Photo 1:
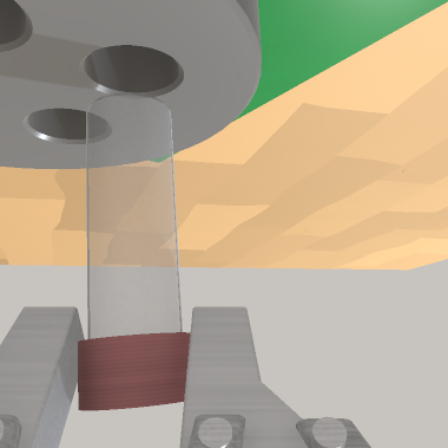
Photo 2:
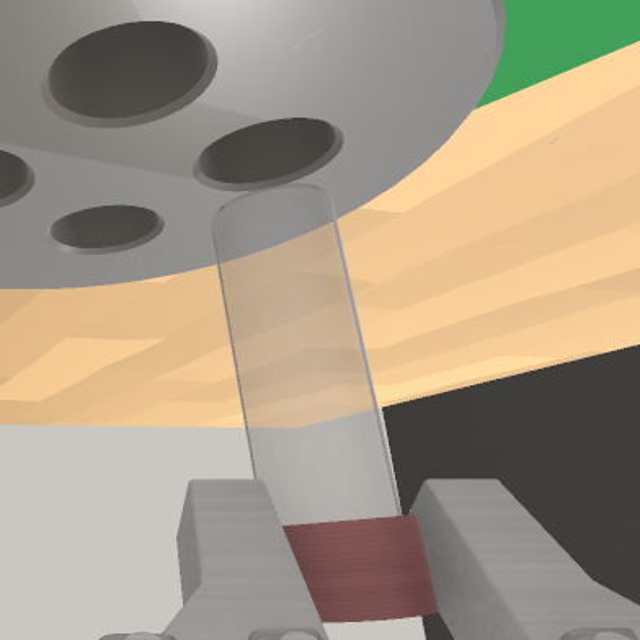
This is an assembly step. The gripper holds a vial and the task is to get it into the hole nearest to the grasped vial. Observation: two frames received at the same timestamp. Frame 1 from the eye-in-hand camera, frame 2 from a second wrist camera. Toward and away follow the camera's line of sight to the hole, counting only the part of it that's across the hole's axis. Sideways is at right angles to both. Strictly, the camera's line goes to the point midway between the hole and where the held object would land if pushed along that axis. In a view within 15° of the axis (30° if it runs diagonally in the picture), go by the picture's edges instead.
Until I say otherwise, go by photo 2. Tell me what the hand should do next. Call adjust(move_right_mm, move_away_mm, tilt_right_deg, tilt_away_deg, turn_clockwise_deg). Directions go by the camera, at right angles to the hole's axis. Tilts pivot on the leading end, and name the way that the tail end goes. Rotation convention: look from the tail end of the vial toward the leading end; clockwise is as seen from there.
adjust(0.7, 0.0, -2, -1, 0)
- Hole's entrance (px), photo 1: [132, 74]
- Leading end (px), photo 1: [129, 110]
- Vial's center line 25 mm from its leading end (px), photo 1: [132, 230]
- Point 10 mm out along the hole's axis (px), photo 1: [132, 118]
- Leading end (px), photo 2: [268, 207]
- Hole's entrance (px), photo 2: [265, 158]
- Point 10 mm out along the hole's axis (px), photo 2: [275, 219]
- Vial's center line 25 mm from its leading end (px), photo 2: [301, 374]
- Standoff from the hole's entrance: 8.0 mm
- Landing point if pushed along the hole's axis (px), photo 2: [260, 159]
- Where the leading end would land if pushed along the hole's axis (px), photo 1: [129, 75]
